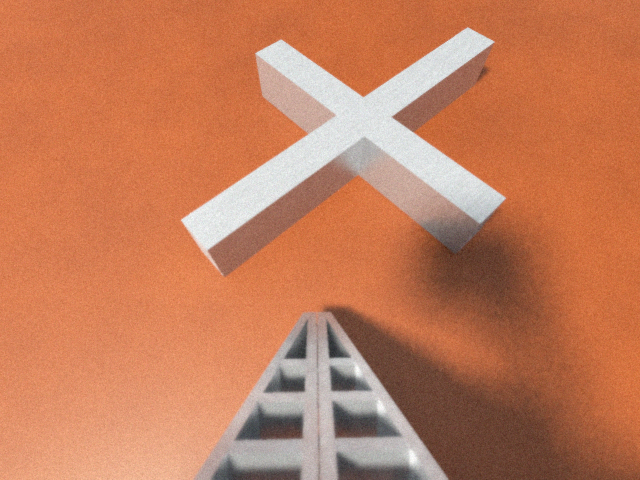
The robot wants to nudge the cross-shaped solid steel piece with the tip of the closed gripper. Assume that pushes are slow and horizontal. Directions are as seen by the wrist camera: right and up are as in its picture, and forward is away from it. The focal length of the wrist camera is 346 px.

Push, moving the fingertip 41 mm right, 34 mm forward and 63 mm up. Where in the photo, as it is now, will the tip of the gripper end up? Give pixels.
[421, 152]

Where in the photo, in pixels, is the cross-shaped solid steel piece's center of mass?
[360, 137]

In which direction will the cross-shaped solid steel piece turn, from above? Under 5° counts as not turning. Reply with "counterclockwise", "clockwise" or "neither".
counterclockwise
